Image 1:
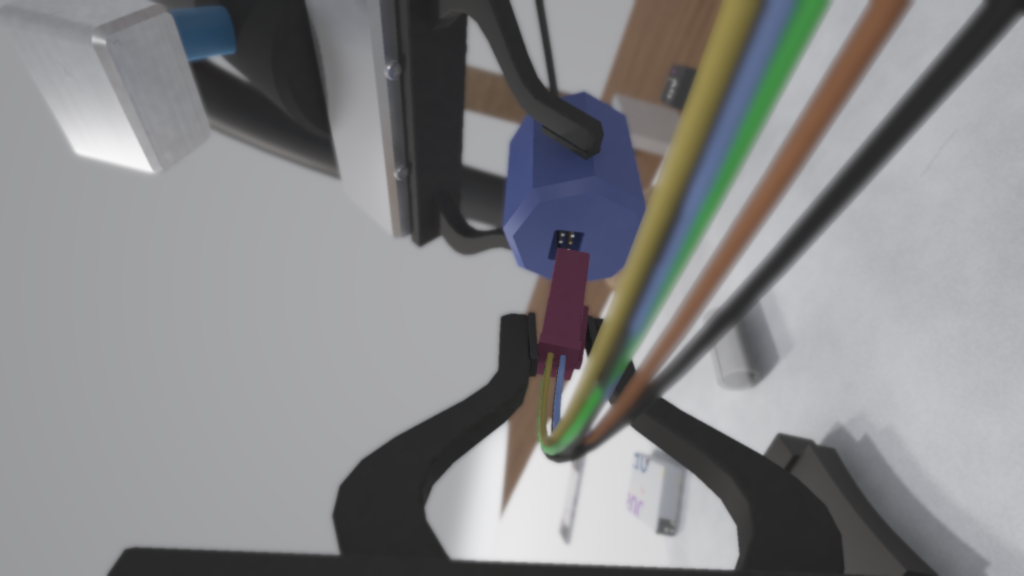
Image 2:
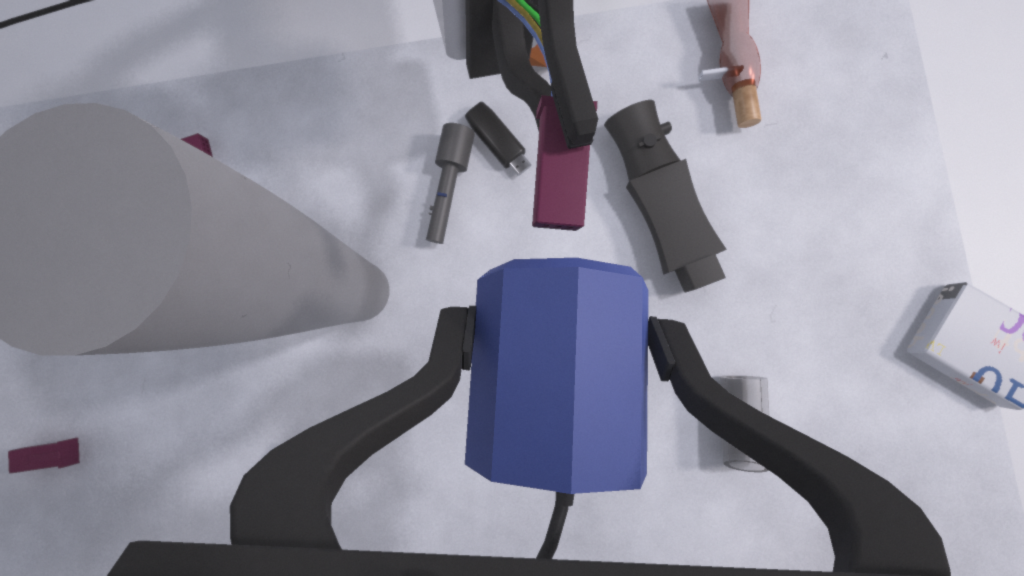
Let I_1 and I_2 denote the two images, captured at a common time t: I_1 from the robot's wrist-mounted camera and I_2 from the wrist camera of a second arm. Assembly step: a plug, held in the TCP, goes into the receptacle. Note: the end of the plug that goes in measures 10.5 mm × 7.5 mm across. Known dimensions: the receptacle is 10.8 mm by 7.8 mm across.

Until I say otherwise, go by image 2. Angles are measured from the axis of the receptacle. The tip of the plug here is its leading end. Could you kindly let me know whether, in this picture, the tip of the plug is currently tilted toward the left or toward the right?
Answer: The tip is tilted toward the left.
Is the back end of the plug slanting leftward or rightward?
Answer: It slants rightward.
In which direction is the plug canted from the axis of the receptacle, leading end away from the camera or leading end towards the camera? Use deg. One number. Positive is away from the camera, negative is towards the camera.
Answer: 9
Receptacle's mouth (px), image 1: (565, 246)
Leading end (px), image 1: (570, 265)
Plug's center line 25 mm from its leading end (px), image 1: (556, 354)
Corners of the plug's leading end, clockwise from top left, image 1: (557, 246), (590, 252), (582, 282), (552, 277)
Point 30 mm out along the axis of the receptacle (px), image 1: (570, 346)
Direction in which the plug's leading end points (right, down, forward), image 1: [0.19, -0.75, 0.64]
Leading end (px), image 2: (557, 227)
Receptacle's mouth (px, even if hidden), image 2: (572, 272)
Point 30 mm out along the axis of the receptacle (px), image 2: (577, 142)
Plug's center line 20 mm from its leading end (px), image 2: (563, 136)
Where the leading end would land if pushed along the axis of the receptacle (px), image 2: (555, 271)
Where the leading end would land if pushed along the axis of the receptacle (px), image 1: (568, 236)
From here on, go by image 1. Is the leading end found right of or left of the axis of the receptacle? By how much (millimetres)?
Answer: Right, 0.9 mm
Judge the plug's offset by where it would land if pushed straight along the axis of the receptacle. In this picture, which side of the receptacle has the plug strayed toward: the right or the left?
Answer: It has strayed toward the right.
